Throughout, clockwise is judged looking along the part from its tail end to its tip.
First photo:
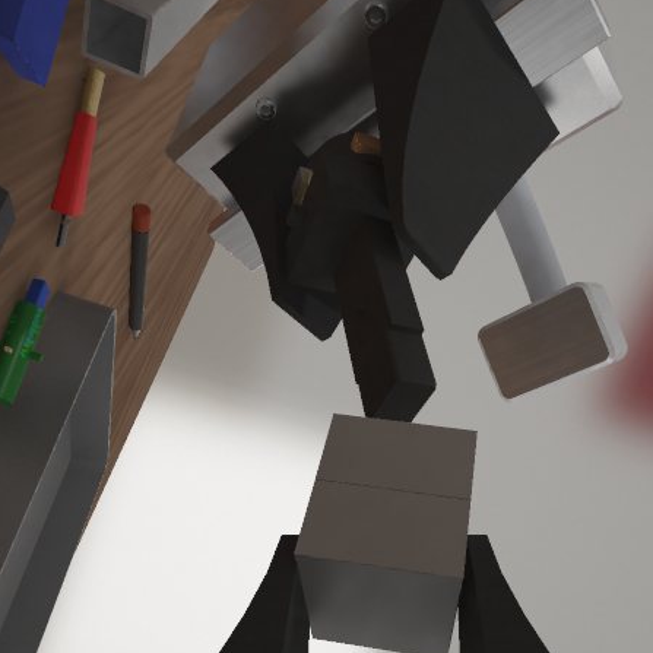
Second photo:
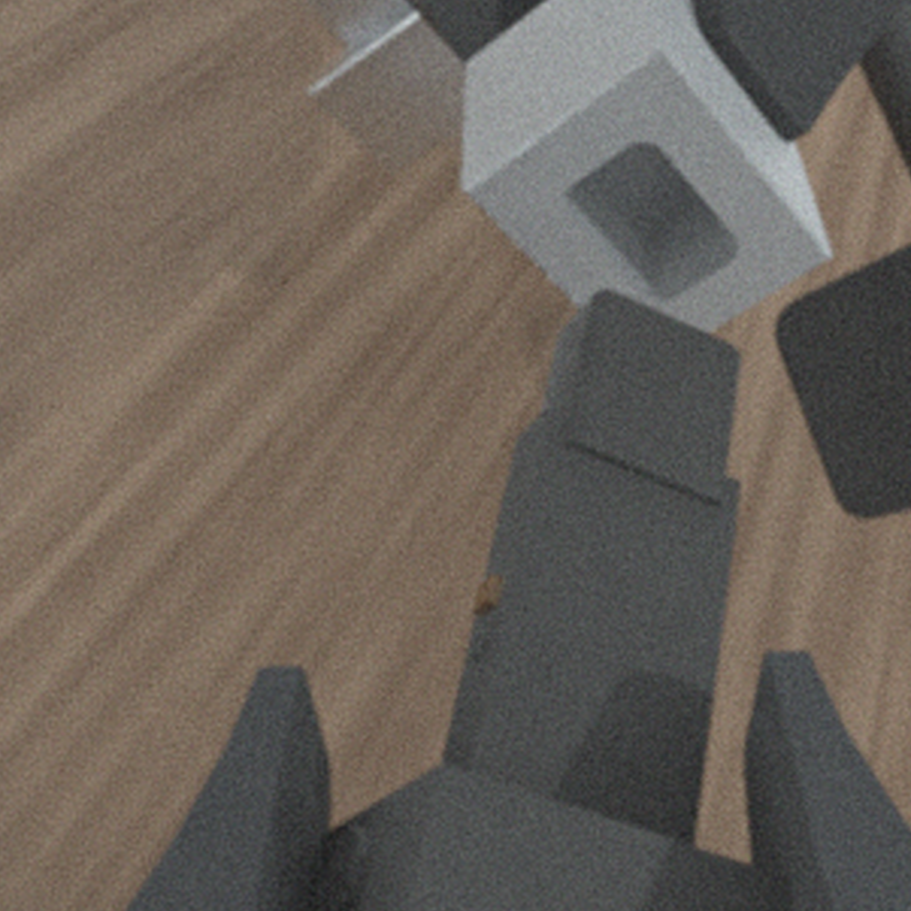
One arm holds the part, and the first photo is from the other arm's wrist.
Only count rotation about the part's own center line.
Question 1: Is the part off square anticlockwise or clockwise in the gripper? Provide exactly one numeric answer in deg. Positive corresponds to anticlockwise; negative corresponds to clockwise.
-25

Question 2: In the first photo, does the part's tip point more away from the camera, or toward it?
Toward

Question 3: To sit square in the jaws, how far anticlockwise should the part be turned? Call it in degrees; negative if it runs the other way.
+25

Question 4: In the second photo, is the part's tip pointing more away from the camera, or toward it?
Away
